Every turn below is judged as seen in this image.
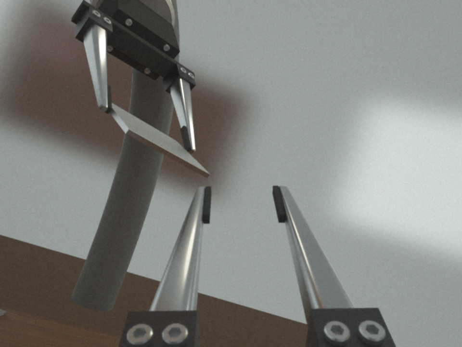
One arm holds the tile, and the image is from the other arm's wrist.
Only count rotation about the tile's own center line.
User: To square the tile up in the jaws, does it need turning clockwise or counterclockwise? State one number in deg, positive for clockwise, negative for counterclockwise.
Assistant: -3

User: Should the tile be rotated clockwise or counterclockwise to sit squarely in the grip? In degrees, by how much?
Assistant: Counterclockwise, 3 degrees
